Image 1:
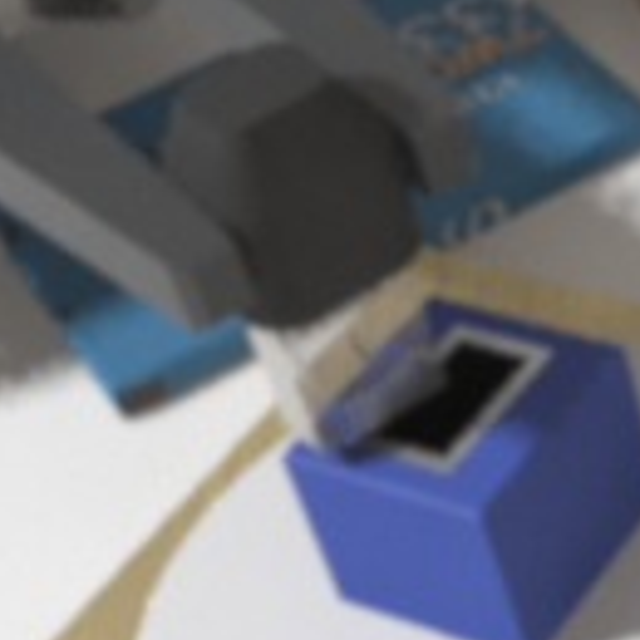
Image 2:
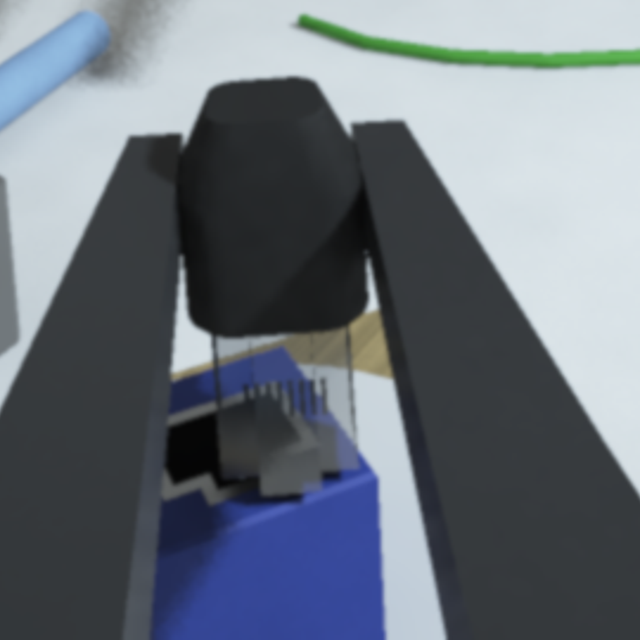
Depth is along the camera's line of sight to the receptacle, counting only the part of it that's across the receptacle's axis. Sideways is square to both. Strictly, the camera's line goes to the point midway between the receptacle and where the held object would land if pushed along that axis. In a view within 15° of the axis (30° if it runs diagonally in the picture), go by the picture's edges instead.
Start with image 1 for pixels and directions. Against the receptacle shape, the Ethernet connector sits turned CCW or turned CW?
CW
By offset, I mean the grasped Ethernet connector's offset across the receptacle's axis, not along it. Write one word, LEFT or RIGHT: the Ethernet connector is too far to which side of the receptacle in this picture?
LEFT
